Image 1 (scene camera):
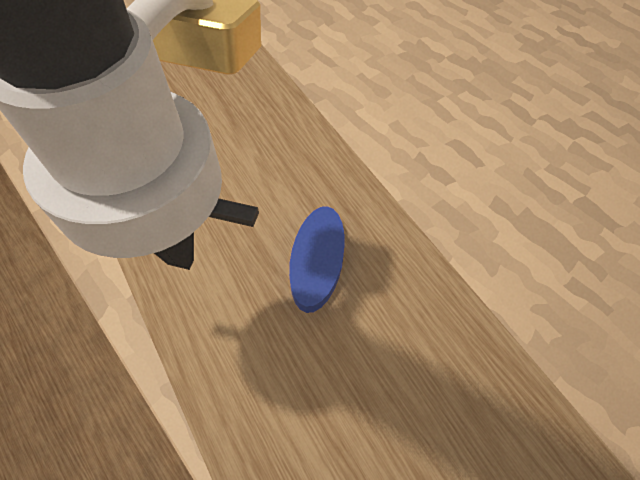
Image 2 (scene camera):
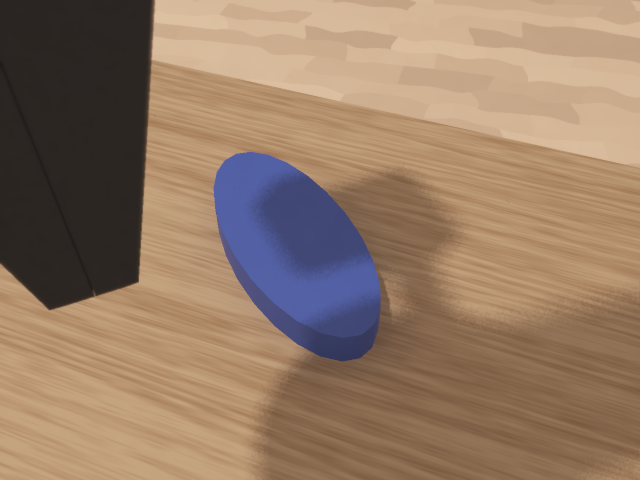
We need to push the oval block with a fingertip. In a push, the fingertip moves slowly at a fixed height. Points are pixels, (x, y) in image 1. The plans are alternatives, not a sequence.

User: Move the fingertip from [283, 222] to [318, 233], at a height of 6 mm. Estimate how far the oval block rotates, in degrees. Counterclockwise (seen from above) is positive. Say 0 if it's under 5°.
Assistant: -22

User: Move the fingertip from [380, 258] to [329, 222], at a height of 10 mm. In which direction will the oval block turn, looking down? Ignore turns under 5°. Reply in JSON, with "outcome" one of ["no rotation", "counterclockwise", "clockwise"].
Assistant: {"outcome": "counterclockwise"}

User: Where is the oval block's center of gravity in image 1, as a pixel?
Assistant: [317, 256]

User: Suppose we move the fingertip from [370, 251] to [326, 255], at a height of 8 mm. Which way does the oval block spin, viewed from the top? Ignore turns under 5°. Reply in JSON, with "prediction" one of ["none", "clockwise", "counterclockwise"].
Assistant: {"prediction": "none"}

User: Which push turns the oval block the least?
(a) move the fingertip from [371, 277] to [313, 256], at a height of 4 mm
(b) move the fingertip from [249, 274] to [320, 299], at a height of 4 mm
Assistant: (a)

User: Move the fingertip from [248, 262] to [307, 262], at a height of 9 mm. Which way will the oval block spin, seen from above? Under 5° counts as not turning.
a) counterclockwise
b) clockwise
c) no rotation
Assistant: a

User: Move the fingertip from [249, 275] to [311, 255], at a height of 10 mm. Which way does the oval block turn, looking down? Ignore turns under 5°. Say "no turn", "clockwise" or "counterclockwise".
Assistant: no turn

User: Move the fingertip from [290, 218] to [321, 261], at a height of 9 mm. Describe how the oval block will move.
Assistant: It slides, and turns clockwise by about 10° (seen from above).

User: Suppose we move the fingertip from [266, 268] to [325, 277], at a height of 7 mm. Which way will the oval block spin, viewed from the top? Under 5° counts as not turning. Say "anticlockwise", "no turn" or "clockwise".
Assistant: anticlockwise

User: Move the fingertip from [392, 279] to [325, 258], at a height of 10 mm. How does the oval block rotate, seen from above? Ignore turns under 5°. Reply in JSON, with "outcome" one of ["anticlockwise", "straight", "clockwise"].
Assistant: {"outcome": "straight"}
